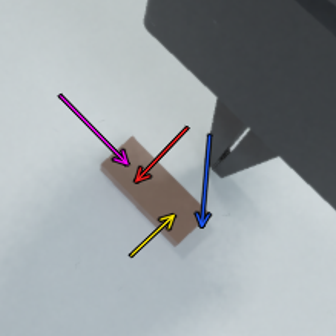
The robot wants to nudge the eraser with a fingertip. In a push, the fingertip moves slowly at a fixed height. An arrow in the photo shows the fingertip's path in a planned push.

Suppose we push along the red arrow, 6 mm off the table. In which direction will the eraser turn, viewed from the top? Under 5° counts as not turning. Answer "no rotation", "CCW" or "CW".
CCW
